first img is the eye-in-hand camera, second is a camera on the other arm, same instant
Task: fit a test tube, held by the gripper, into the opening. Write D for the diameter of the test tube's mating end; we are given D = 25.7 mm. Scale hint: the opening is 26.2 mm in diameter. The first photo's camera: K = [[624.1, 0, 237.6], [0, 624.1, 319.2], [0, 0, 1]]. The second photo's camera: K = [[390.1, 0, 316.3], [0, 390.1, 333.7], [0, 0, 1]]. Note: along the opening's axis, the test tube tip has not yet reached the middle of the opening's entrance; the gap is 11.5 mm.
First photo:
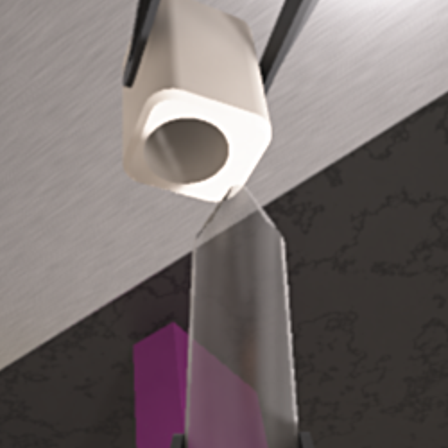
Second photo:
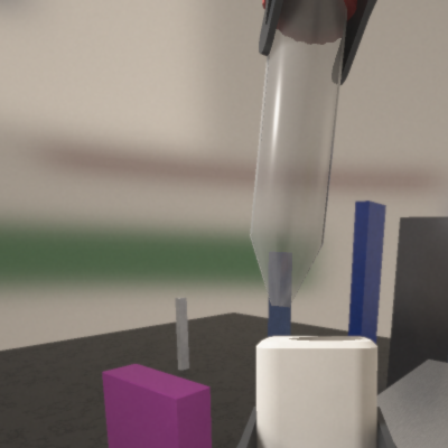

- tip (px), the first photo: x=237, y=192
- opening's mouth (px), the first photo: x=186, y=152
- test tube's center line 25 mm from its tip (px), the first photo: x=238, y=253
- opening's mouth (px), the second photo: x=325, y=338
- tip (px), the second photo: x=280, y=306
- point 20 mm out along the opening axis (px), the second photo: x=325, y=282
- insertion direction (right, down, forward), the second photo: [0.00, 1.00, 0.04]
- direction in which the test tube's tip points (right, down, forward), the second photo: [-0.11, 0.99, 0.06]
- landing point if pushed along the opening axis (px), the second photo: x=280, y=338
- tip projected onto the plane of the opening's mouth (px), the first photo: x=234, y=166
